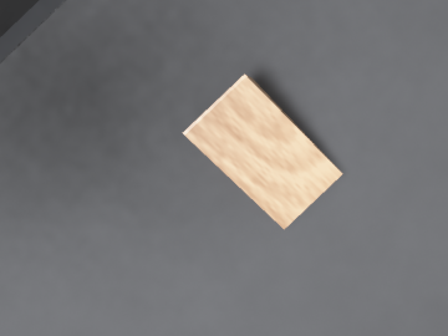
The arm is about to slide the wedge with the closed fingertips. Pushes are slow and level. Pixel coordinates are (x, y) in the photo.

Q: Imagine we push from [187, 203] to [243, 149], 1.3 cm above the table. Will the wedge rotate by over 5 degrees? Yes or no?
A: No
